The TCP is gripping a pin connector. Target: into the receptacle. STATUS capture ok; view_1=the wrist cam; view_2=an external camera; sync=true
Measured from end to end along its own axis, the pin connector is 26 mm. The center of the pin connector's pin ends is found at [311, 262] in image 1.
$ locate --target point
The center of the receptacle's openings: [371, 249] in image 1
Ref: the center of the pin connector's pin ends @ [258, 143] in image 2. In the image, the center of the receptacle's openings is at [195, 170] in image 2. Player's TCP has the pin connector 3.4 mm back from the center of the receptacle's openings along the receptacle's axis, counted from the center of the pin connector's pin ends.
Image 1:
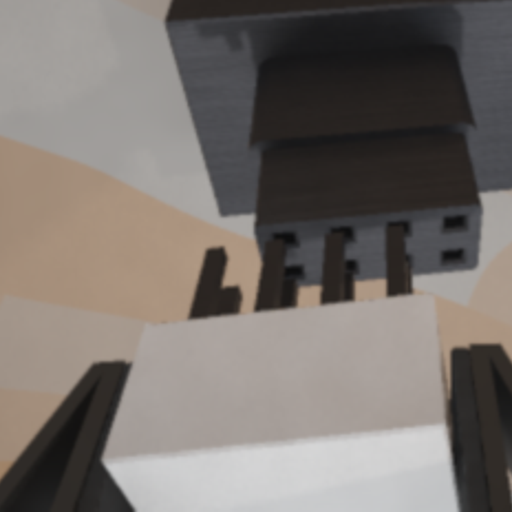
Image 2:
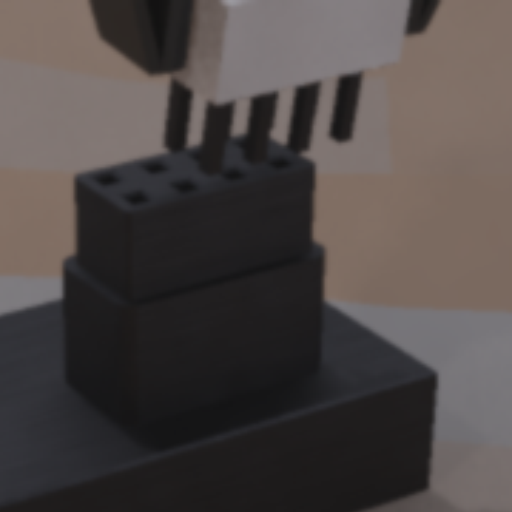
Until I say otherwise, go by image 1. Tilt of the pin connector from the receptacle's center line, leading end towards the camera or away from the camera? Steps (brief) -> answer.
If it were straight, the pin connector would be seen about 58° from end-on
It's seen about 52° from end-on
Its tail end leans 58 - 52 = 6° towards the camera, so its leading end points away from the camera
=> away

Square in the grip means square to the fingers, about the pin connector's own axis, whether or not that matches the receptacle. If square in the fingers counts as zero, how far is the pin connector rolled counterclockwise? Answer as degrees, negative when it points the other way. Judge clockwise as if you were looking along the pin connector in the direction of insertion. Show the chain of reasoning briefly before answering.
Across its leading end, its midline runs from [216, 273] to [407, 251]
Square in the fingers, that would run from [214, 267] to [408, 258]
So it's rolled about 6° counterclockwise
=> 6

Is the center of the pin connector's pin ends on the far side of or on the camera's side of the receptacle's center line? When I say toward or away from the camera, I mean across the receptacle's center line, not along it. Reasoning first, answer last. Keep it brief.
Image 1: leading end at [311, 262], receptacle at [371, 249]
Image 2: leading end at [258, 143], receptacle at [195, 170]
Let g be the gap along the axis, d the offset away from image 1's camera, and s the offset to the right in image 1
s ≈ -8.4 mm
In image 1 it looks 1.0 mm out along the axis: 0.84 g + 0.54 d + 0.03 s = 1.0
In image 2 it looks 8.8 mm across the axis (right is positive): -0.5 d - 0.87 s = 8.8
Solving: g = 3.4 mm, d = -3.0 mm
=> camera's side

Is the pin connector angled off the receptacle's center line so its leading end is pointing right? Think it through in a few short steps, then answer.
Leading end at [311, 262]
20 mm back along its center line: [296, 422]
If it were straight, that would be at [309, 430]
The difference has a component of 11.9 px left
At about 9.23 px/mm, that's 11.9 / 9.23 = 1.3 mm
Its tail end leans asin(1.3 / 20) = 4° that way, so its leading end points right
=> yes

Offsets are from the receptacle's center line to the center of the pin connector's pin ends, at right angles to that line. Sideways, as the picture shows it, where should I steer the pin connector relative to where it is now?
Further right

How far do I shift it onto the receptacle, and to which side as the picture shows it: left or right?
8.4 mm to the right

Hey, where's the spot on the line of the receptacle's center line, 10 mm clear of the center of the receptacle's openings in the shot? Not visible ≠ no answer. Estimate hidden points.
[376, 318]

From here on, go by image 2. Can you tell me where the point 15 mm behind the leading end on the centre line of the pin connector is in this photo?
[272, 42]

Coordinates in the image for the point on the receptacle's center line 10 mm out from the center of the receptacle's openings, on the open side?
[196, 102]

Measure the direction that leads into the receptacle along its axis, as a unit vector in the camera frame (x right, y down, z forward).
[0.02, 0.82, 0.57]

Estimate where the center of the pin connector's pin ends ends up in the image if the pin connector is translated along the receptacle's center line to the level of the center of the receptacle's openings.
[257, 165]

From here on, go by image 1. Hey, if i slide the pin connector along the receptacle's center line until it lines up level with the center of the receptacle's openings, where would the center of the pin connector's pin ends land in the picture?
[311, 240]

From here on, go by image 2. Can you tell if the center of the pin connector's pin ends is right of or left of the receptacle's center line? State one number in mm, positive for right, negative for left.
8.8
